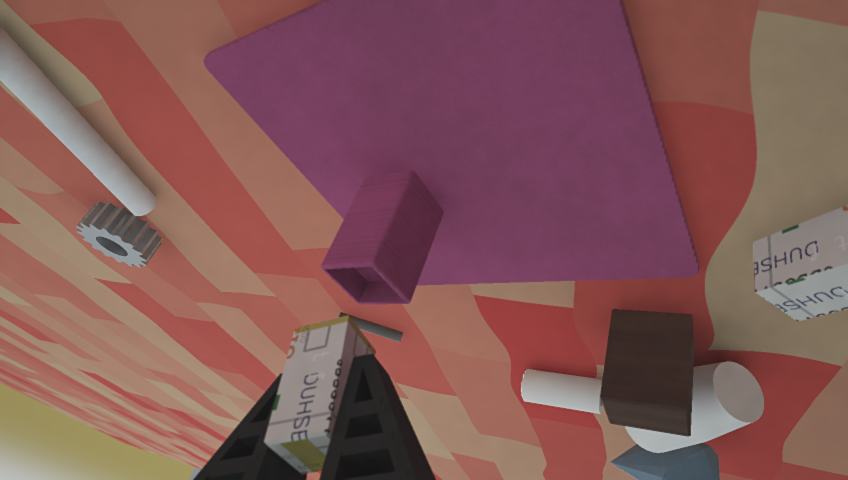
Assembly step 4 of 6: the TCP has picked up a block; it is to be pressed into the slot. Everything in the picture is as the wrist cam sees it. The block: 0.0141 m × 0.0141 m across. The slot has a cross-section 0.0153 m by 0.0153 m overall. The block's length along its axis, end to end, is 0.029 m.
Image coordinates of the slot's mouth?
(364, 285)
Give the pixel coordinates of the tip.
(336, 337)
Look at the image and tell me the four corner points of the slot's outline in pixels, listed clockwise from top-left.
(324, 269), (371, 266), (405, 302), (359, 302)
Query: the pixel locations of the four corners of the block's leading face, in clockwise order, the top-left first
(298, 327), (348, 315), (373, 348), (326, 358)
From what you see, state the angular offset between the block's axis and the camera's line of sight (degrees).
54
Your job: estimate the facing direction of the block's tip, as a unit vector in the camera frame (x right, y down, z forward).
[0.04, -0.67, 0.74]
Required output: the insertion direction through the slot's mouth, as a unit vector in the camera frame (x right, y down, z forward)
[0.30, -0.79, 0.54]
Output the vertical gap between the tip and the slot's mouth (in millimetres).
14.6
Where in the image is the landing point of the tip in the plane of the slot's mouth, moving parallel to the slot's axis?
(359, 286)
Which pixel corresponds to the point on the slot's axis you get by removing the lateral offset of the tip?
(342, 337)
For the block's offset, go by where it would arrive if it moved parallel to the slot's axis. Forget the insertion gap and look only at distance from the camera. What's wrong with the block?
Too far from the camera.
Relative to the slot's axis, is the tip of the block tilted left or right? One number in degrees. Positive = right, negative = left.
-10
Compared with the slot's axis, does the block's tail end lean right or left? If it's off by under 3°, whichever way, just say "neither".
Right
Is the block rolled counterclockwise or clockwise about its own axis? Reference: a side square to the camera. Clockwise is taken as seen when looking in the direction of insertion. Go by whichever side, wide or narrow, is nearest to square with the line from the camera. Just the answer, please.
Counterclockwise
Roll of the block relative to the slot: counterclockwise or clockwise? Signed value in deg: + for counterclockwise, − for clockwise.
-6
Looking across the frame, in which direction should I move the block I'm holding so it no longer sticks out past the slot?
To the right.
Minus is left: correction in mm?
1.2 mm
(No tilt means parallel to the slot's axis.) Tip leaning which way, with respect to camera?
Away from the camera.
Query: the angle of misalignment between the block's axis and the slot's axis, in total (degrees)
20
